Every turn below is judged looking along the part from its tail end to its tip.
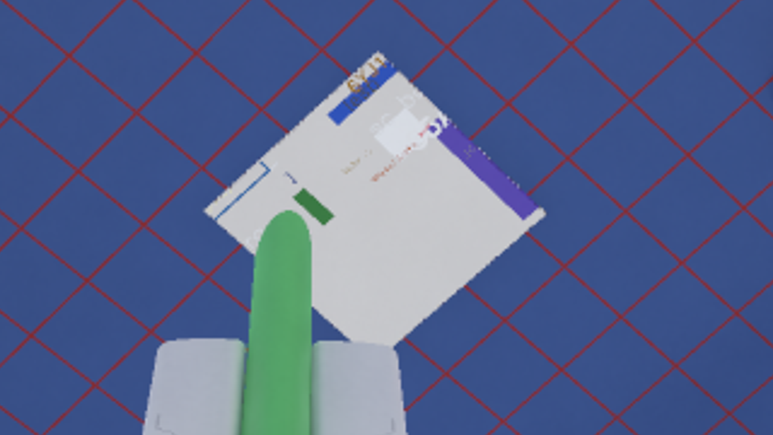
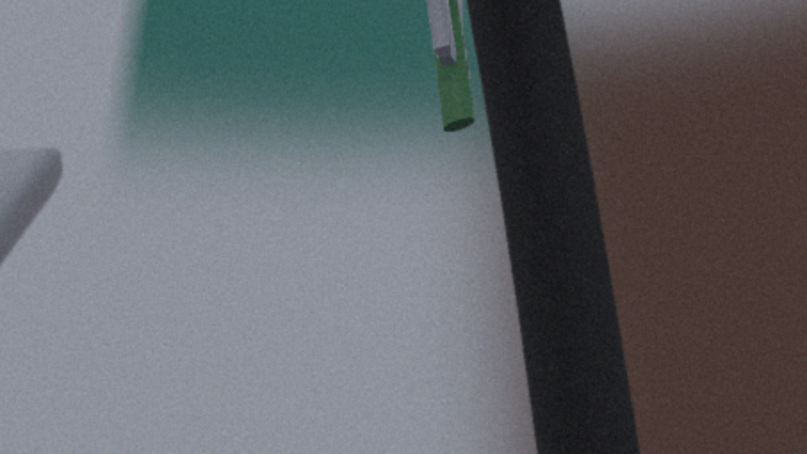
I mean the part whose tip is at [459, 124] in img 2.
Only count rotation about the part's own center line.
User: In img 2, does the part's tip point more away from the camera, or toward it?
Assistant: Toward
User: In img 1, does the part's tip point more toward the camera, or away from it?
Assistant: Away
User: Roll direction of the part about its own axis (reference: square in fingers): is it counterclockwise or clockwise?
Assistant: Clockwise
